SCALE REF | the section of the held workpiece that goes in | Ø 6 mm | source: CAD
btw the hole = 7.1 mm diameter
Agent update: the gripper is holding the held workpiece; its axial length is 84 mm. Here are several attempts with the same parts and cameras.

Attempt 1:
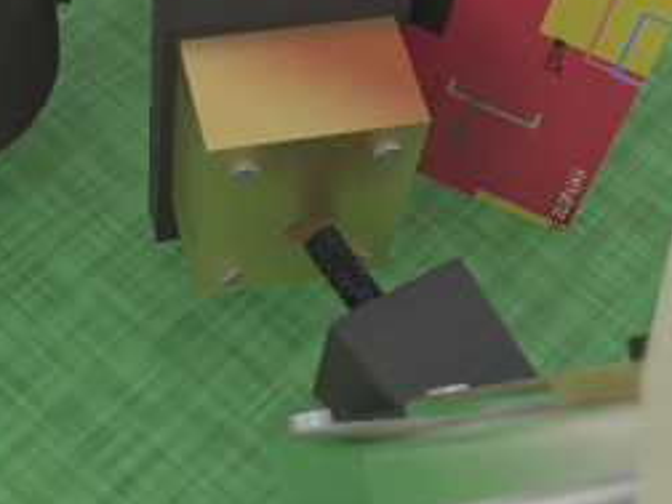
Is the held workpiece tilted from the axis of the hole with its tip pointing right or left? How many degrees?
left, 18 degrees
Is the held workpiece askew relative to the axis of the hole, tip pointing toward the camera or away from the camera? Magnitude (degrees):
toward, 4 degrees
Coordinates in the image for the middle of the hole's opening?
(306,229)
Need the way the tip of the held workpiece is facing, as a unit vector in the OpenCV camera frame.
[-0.55, -0.77, 0.33]

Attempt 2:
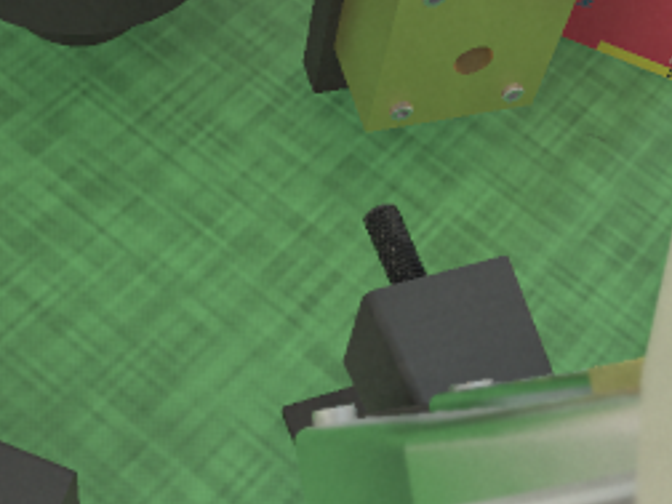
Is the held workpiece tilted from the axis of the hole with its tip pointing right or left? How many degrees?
left, 3 degrees
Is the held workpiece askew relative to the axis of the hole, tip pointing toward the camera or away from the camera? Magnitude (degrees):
toward, 1 degree
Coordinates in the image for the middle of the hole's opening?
(473,60)
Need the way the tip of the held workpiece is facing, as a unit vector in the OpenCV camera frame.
[-0.35, -0.85, 0.39]

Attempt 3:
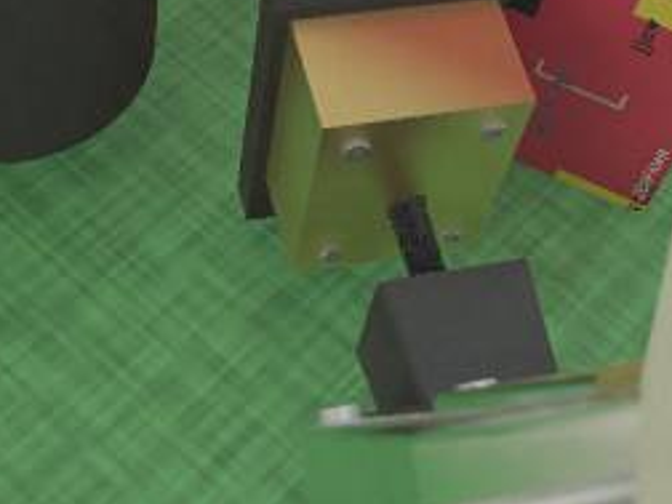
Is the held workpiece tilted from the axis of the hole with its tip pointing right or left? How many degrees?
0 degrees
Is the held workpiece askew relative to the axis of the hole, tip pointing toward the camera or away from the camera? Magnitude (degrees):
0 degrees
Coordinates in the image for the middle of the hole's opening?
(406,207)
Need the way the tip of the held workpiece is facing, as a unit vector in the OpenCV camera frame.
[-0.26, -0.87, 0.41]

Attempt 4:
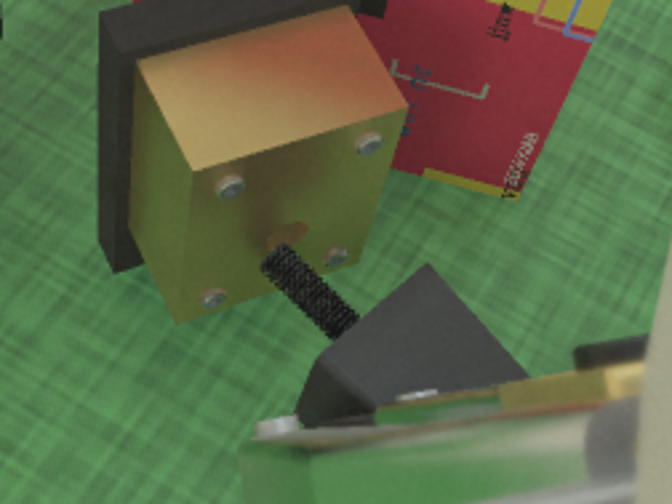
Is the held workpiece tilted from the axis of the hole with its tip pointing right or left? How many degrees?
left, 17 degrees
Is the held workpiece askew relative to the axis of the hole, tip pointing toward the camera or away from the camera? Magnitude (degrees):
toward, 11 degrees
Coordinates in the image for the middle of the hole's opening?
(286,236)
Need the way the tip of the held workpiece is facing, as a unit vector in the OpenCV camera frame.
[-0.70, -0.69, 0.17]
